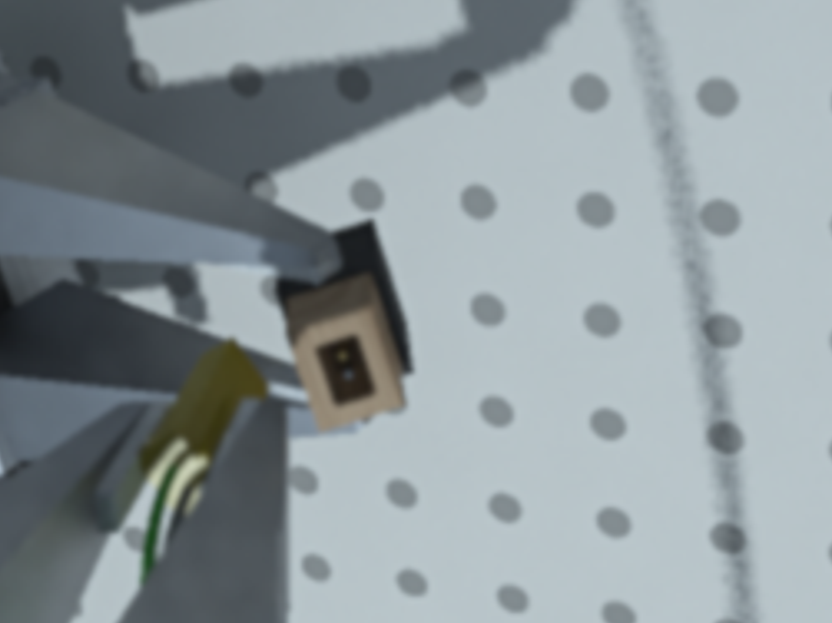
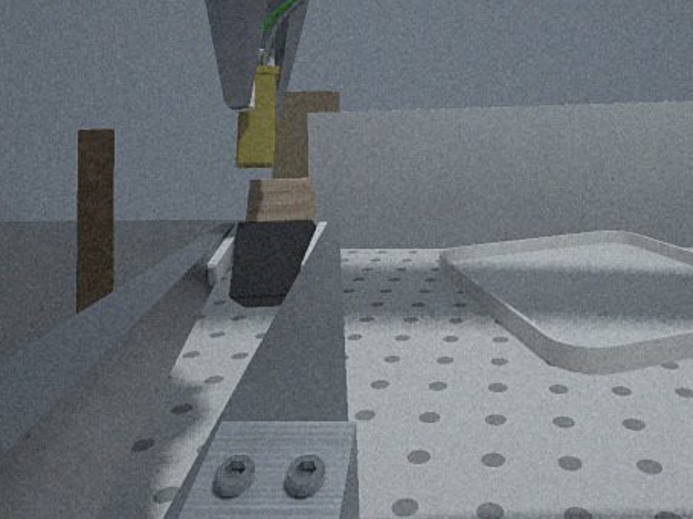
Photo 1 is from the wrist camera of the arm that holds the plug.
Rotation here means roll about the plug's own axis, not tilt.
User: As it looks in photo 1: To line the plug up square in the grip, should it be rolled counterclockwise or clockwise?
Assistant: Clockwise
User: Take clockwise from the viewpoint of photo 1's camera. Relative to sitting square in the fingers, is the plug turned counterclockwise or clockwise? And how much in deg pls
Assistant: Counterclockwise, 32°
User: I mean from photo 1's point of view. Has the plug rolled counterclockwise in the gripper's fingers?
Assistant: Yes
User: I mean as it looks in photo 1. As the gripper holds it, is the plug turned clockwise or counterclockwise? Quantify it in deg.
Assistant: Counterclockwise, 32°
